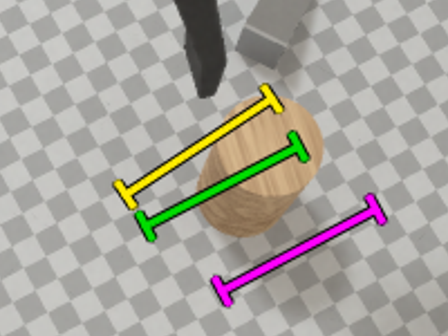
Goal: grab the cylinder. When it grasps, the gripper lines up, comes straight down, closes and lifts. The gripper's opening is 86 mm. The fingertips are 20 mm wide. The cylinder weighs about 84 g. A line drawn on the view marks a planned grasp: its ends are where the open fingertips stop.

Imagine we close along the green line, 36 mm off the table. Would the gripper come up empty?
No
